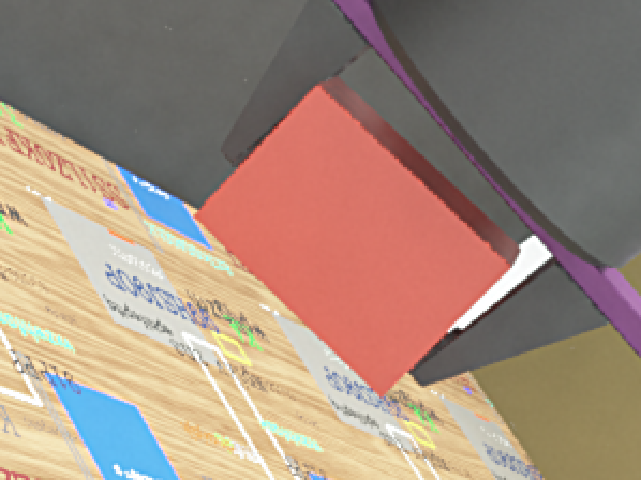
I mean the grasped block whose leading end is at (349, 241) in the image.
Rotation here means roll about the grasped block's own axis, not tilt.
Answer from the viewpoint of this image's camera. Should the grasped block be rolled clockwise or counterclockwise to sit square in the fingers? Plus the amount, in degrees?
clockwise, 6°
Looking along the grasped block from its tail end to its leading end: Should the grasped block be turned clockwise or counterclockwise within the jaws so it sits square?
counterclockwise
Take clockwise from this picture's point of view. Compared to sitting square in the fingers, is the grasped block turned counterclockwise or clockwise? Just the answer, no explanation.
counterclockwise
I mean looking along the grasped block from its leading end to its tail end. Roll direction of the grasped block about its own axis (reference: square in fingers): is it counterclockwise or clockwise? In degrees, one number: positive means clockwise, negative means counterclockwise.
-6
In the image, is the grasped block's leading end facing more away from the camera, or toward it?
toward
